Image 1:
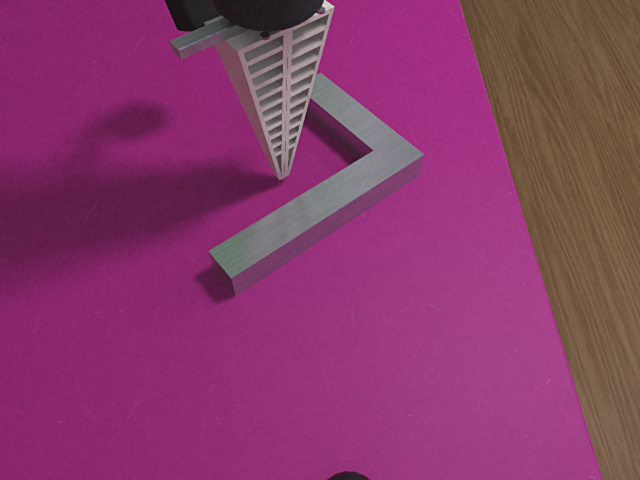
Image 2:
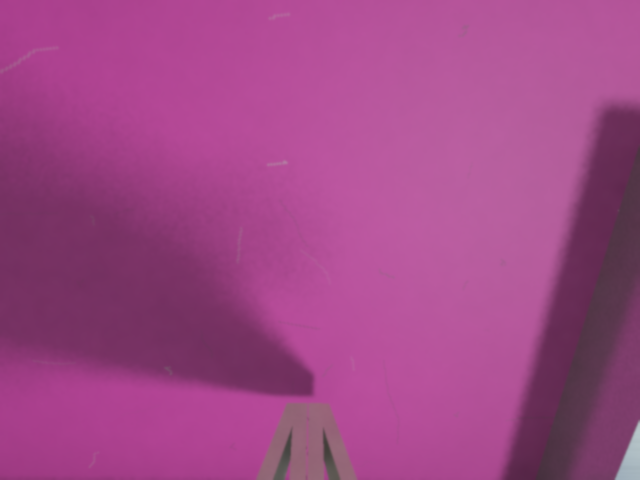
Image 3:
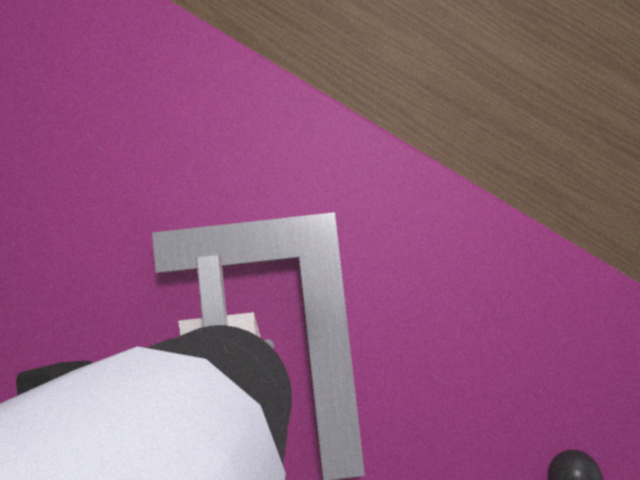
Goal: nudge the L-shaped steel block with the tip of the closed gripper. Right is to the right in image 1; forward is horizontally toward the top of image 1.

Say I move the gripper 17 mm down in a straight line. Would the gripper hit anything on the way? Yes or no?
Yes
